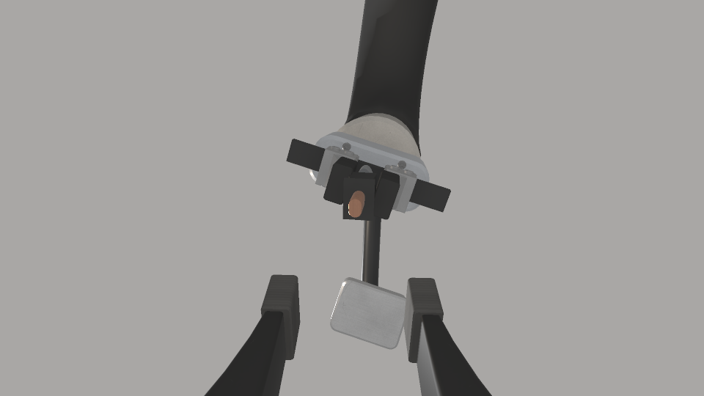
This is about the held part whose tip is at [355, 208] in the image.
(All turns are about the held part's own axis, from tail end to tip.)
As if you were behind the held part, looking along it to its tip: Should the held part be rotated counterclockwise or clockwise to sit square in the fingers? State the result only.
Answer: counterclockwise
